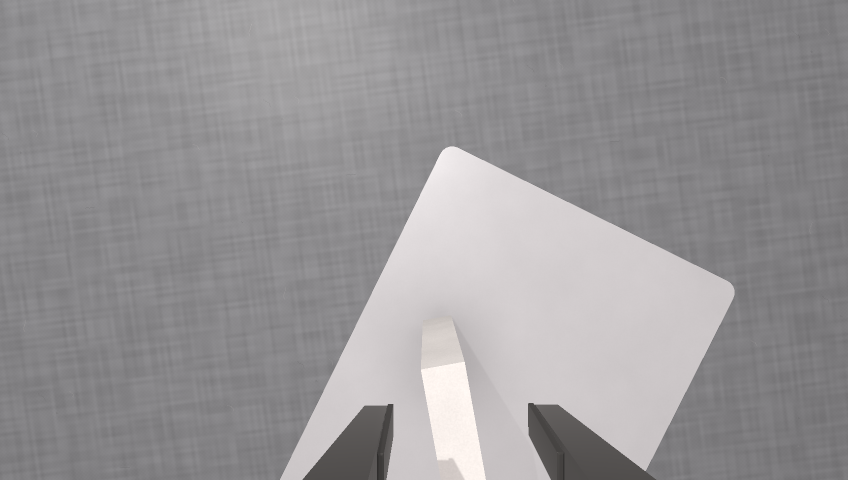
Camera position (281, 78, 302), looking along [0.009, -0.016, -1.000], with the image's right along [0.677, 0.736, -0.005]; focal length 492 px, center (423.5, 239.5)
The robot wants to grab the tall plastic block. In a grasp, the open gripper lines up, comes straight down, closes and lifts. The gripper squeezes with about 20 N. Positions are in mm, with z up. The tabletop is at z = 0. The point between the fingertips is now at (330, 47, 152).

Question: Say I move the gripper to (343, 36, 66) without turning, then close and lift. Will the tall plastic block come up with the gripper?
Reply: Yes.
